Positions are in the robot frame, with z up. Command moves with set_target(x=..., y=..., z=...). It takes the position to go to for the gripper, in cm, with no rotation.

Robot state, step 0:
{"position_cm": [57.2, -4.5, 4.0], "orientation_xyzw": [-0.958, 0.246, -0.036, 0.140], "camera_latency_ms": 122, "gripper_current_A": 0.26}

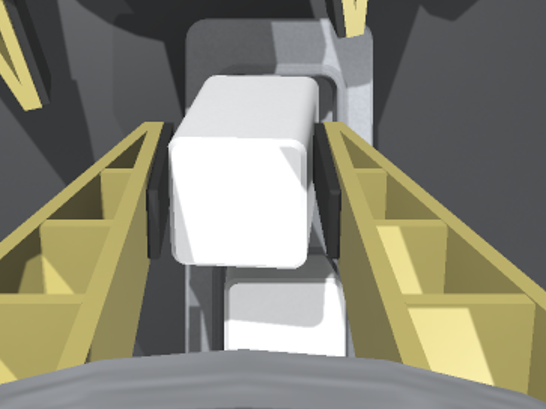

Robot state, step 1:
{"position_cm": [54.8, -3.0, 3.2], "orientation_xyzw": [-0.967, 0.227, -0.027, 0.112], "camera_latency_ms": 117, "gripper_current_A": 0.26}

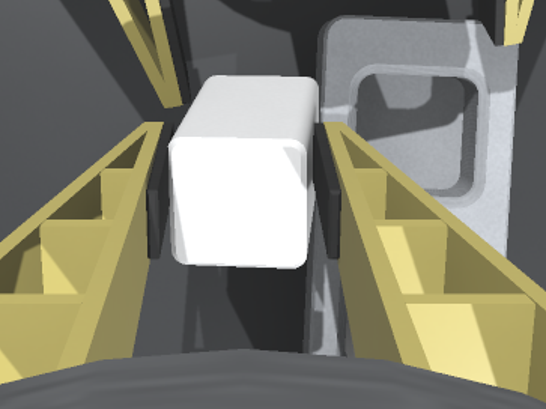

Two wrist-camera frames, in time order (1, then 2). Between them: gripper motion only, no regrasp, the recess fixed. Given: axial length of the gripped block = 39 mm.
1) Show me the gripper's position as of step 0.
[57.2, -4.5, 4.0]

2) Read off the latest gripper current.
0.26 A

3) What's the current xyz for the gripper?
[54.8, -3.0, 3.2]

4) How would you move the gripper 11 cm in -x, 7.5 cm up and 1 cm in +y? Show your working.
Now at [54.8, -3.0, 3.2]
Move by [-11.0, 1.0, 7.5]
x: 54.8 - 11.0 = 43.8
y: -3.0 + 1.0 = -2.0
z: 3.2 + 7.5 = 10.7
Answer: set_target(x=43.8, y=-2.0, z=10.7)
